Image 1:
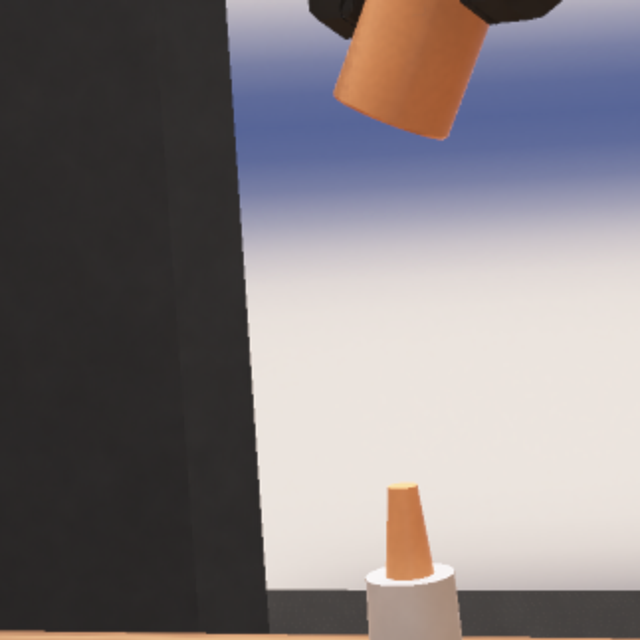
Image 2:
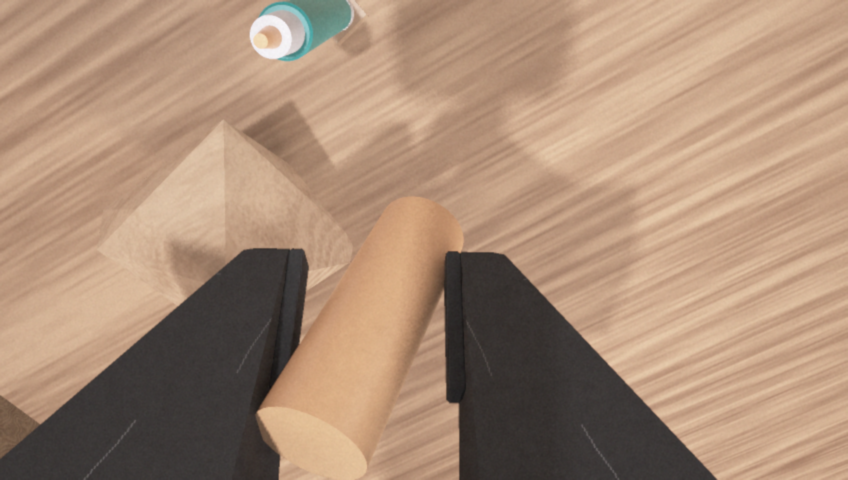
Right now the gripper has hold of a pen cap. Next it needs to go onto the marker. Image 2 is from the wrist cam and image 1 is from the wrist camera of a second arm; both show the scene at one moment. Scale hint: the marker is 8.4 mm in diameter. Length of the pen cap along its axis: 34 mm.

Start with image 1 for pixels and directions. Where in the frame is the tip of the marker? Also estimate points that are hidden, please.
(402,485)
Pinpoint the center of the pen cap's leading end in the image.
(389,117)
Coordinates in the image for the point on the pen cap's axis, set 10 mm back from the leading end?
(425,20)
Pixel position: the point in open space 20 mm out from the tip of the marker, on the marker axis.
(382,247)
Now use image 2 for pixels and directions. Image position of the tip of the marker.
(260,41)
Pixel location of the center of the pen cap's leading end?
(422,230)
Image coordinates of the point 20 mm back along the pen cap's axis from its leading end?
(366,337)
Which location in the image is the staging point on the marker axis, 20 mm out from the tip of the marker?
(224,54)
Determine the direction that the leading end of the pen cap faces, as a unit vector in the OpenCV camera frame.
[0.32, -0.63, 0.71]
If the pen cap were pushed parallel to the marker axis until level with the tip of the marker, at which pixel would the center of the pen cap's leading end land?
(420,167)
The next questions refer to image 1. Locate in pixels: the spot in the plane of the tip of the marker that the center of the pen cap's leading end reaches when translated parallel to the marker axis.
(414,413)
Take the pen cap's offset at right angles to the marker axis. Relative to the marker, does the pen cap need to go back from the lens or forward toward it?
Forward toward the lens, 35 mm.
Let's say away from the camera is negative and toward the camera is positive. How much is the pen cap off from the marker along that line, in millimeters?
-35 mm
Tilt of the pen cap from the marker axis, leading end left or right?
Left
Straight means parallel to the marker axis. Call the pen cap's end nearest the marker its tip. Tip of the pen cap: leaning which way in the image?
Left
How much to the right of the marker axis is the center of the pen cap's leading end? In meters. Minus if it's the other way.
0.002
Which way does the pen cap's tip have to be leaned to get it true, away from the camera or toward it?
Toward
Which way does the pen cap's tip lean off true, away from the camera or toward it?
Away
